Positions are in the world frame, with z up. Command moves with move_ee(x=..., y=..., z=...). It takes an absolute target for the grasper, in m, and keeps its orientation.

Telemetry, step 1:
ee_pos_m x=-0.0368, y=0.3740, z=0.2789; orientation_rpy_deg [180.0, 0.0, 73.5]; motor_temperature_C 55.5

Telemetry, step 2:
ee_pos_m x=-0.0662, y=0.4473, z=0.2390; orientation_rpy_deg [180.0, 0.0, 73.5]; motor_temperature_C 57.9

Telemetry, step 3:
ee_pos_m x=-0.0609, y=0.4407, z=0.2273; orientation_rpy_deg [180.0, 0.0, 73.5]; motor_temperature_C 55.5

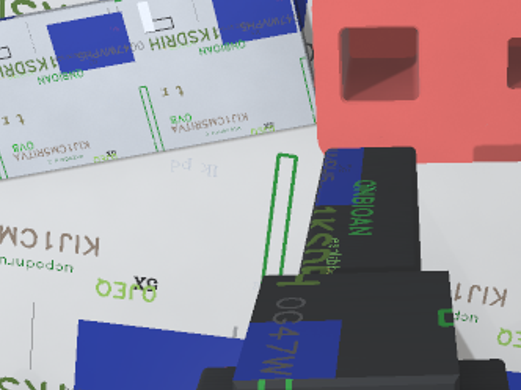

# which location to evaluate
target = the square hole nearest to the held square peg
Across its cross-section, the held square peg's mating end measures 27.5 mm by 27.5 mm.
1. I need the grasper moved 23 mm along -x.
move_ee(x=-0.0839, y=0.4407, z=0.2273)
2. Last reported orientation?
[180.0, 0.0, 73.5]
